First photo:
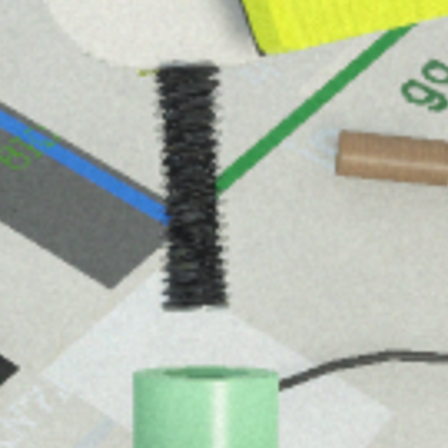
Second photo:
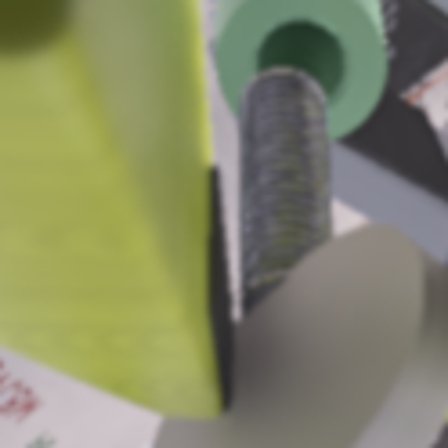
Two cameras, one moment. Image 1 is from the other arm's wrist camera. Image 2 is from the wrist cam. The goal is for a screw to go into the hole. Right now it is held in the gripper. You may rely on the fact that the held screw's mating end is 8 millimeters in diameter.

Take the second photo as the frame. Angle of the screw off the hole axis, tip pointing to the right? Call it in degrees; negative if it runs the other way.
1
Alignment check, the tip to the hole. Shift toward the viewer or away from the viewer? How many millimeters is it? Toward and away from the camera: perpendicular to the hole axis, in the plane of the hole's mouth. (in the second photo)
0 mm
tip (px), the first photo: (195,308)
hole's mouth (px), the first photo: (205,373)
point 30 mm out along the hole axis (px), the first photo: (205,94)
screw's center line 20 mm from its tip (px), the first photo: (188,124)
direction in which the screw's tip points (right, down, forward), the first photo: [0.04, 0.99, 0.09]
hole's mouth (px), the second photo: (301,68)
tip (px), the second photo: (282,107)
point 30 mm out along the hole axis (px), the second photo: (314,276)
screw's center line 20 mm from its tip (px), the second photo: (286,256)
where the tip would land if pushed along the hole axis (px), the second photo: (280,65)
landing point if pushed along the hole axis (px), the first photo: (195,371)
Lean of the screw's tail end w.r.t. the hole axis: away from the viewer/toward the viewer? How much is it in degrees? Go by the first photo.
1° toward
